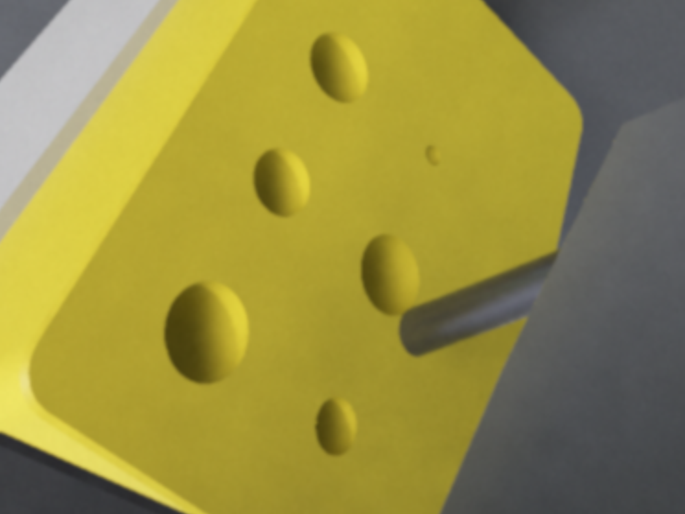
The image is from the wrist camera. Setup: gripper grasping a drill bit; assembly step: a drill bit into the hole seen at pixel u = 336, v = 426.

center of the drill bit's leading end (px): [412, 333]
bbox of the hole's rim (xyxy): [315, 397, 356, 456]
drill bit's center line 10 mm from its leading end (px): [498, 300]
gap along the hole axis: 7 mm
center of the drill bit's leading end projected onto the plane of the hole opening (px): [358, 354]
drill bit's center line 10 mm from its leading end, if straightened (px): [499, 299]
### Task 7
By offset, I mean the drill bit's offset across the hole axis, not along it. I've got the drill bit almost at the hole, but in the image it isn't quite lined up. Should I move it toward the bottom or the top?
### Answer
bottom
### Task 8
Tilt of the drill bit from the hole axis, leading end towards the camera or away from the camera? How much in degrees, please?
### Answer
away, 1 degree
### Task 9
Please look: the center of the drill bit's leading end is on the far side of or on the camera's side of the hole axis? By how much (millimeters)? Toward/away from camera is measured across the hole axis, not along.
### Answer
far side, 4 mm
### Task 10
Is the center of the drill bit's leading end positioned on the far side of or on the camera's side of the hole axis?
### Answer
far side
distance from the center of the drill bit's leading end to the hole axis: 6 mm
